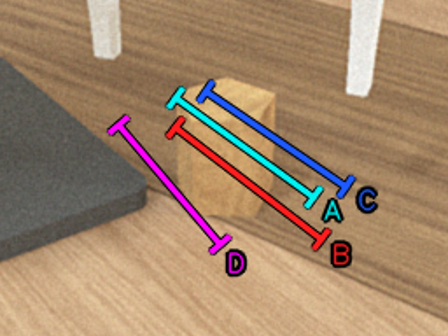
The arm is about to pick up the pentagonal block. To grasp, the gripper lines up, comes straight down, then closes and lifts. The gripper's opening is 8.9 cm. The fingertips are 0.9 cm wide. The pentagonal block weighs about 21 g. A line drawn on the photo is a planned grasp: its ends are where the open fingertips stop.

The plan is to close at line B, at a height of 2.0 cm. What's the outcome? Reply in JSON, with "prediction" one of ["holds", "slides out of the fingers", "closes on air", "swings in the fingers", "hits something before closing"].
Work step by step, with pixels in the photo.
Open fingertips: (175, 127) and (321, 239)
Way in: clear.
The fingers overlap it by 2.0 cm from their tips.
Width at the pads: 3.2 cm
Once gripped, the pads press on it about 20° from head-on.
Weight: about 21 g
Center of mass: (225, 148), 0.7 cm horizontally from the middle of where it's gripped
The pads can hold that.
Answer: {"prediction": "holds"}
